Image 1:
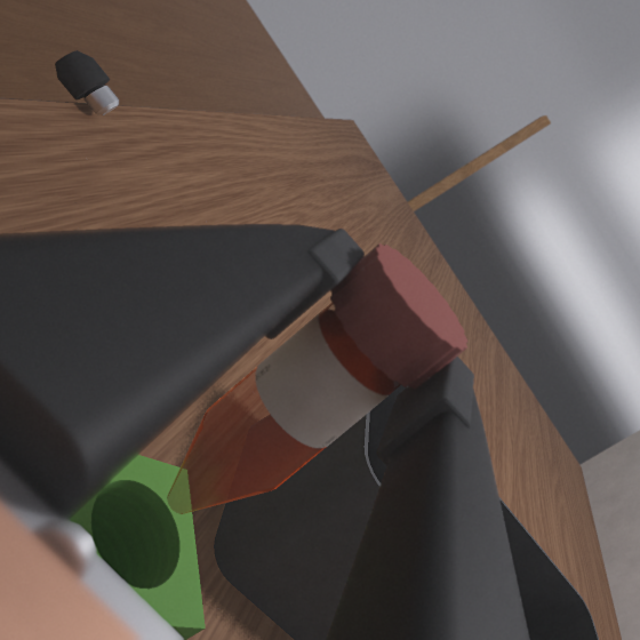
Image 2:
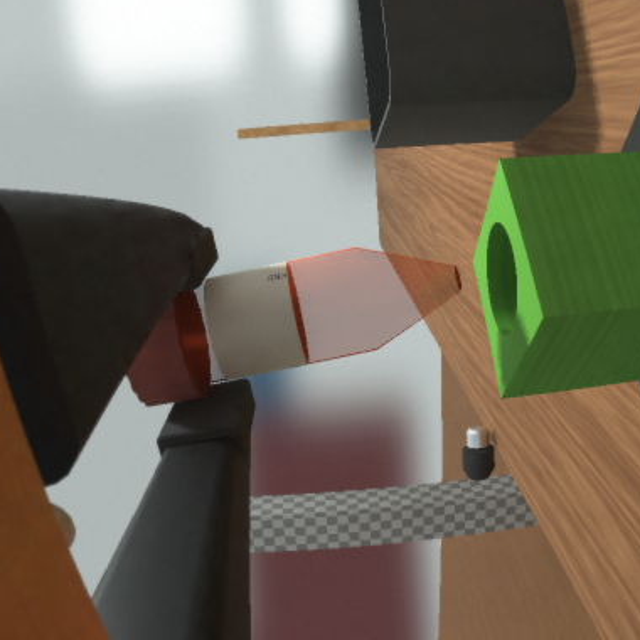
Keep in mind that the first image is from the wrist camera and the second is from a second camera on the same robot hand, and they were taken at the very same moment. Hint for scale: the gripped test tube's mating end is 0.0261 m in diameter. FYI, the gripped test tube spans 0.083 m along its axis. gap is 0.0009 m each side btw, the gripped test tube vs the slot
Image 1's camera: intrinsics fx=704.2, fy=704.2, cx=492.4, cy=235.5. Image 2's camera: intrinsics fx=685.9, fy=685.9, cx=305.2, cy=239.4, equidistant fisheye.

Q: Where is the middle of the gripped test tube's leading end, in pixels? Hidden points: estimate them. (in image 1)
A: (177, 502)
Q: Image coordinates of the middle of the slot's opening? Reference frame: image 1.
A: (138, 532)
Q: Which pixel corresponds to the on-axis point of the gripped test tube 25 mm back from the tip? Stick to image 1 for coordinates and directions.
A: (249, 442)
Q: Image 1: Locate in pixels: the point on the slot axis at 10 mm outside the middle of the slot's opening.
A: (170, 512)
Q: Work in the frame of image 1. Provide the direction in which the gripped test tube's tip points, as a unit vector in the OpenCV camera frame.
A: [-0.76, 0.64, 0.11]
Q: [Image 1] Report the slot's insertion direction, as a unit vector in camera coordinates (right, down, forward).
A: [-0.84, 0.53, 0.09]
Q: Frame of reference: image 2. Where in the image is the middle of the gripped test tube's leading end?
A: (458, 278)
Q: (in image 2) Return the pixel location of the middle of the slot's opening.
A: (500, 278)
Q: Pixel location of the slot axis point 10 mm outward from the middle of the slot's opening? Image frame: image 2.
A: (461, 281)
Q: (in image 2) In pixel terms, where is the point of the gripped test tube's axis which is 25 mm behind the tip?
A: (360, 299)
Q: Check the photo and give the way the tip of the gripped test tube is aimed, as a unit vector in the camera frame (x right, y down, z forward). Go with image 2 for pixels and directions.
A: [0.98, -0.21, -0.04]
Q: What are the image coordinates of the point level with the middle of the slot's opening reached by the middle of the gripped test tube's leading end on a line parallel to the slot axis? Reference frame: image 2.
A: (496, 275)
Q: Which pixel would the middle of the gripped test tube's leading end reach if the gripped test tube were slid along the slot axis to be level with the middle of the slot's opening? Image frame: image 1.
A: (146, 521)
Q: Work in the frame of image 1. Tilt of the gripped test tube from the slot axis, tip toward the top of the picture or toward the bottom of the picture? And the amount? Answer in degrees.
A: 8 deg down
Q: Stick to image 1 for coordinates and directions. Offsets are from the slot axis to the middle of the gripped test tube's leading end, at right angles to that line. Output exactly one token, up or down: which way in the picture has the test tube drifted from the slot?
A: up
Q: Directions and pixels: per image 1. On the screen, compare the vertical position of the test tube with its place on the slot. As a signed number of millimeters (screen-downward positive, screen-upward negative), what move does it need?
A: +1 mm
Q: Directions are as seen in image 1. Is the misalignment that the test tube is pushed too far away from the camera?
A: Yes
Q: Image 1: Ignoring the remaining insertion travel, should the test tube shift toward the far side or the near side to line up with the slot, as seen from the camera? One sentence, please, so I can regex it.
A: It should shift toward the near side.
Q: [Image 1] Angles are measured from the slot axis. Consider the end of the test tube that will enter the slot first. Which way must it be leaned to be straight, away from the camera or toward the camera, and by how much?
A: Toward the camera, 2°
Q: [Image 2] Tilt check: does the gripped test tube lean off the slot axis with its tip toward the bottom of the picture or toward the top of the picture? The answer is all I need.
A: Up
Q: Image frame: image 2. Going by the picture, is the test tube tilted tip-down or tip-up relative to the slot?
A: tip-up
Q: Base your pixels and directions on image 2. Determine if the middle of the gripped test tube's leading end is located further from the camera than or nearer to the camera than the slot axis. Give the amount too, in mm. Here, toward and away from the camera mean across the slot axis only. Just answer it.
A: 4 mm further
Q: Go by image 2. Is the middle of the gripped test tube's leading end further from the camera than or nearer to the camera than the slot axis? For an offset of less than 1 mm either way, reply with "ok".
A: Further
